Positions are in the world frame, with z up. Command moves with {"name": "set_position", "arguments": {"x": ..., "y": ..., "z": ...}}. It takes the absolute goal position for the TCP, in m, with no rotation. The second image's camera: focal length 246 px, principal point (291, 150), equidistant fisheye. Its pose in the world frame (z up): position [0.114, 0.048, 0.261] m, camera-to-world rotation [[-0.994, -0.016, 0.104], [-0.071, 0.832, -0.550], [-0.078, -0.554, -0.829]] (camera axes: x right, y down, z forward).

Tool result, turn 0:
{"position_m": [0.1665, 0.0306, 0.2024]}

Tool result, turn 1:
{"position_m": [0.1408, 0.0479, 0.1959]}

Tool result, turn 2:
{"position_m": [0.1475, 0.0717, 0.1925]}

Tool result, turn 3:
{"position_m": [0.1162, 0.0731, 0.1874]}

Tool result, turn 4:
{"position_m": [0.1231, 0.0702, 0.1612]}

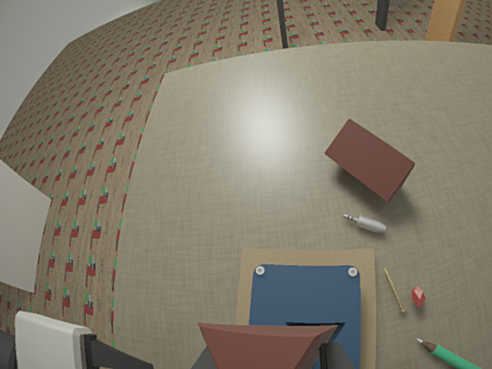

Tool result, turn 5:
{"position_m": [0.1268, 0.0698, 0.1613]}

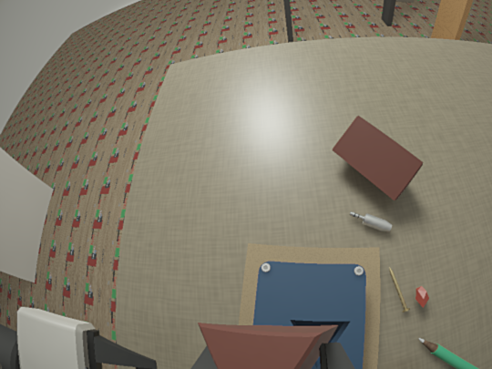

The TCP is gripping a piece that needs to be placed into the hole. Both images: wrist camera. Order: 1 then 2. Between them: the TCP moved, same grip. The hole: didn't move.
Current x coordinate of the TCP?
0.1268 m
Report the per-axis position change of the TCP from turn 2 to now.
[-0.0207, -0.0019, -0.0312]
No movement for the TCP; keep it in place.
{"name": "set_position", "arguments": {"x": 0.1268, "y": 0.0698, "z": 0.1613}}
